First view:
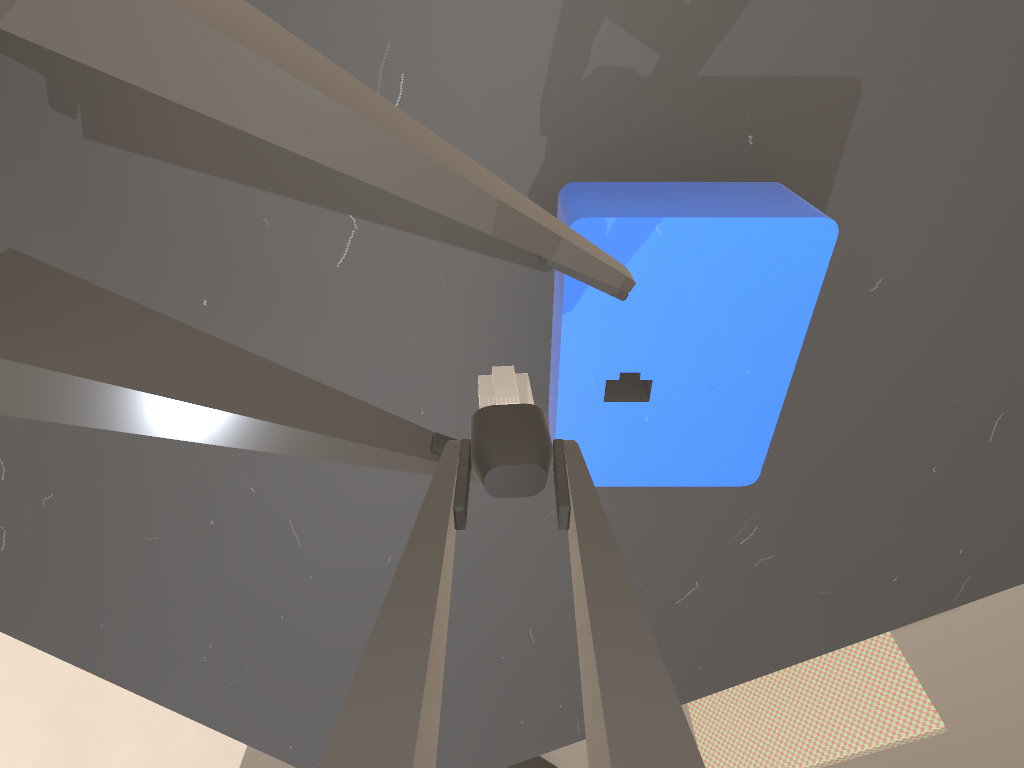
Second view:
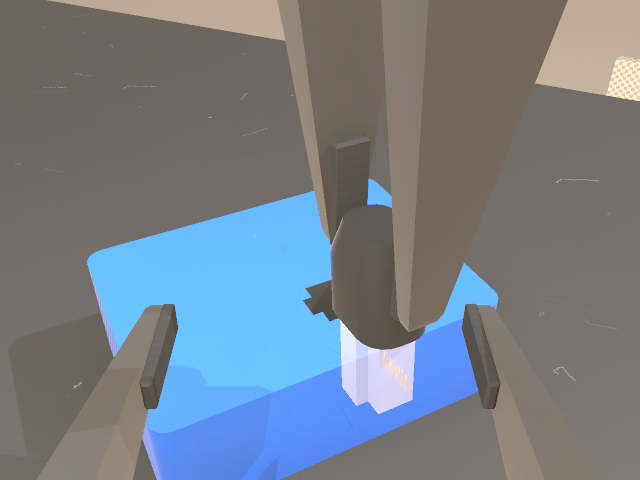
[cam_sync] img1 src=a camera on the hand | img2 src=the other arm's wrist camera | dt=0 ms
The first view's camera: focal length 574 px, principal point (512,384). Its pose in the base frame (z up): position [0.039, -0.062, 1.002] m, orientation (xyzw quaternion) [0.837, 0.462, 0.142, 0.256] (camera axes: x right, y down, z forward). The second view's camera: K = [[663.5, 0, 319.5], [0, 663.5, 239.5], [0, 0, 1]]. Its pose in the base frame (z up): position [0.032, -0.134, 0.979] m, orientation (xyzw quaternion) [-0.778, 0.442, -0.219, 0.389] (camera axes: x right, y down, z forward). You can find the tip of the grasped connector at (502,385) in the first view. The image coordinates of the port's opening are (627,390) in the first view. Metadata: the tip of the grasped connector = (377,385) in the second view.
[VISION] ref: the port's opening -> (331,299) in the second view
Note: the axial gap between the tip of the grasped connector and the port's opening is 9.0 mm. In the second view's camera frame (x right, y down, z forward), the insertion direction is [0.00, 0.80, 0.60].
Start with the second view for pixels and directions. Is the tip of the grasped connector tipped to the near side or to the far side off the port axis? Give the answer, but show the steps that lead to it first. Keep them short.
If it were straight, the grasped connector would be seen about 41° from end-on
It's seen about 45° from end-on
Its tail end leans 45 - 41 = 4° to the far side, so its tip points to the near side
Answer: Near side
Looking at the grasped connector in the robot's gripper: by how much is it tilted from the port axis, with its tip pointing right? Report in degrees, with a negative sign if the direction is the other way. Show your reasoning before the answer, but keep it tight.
Tip at (377,385)
30 mm back along its center line: (378,237)
If it were straight, that would be at (387,247)
The difference has a component of 8.3 px left
At about 6.89 px/mm, that's 8.3 / 6.89 = 1.2 mm
Its tail end leans asin(1.2 / 30) = 2° that way, so its tip points right
Answer: 2
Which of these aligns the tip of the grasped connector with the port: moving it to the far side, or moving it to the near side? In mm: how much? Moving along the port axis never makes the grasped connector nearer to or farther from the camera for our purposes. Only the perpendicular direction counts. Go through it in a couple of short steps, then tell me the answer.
The second view: tip at (377,385), port at (331,299)
The first view: tip at (502,385), port at (627,390)
Let g be the gap along the axis, d the offset away from the second view's camera, and s the offset to the right in the second view
s ≈ 9.4 mm
In the second view it looks -14.6 mm out along the axis: 0.74 g + 0.67 d - 0.03 s = -14.6
In the first view it looks -27.4 mm across the axis (right is positive): 0.64 d - 0.77 s = -27.4
Solving: g = 9.2 mm, d = -31.5 mm
Answer: Far side, 31.5 mm
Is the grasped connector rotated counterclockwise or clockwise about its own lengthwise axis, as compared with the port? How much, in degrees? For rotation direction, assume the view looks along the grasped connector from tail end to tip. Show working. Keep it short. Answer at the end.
Across its tip, its midline runs from (354,394) to (398,376)
Matched to the port, that would run from (354,394) to (398,376)
So it's rolled about 0°
Answer: 0 degrees
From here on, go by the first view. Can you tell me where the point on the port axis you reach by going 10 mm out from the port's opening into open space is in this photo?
(634,414)
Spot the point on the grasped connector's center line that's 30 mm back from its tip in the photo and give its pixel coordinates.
(514,473)
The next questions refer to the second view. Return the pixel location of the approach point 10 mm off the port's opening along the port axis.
(331,263)
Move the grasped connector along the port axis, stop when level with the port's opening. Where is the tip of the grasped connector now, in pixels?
(374,419)
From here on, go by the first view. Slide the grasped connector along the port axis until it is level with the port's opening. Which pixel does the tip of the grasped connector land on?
(503,364)
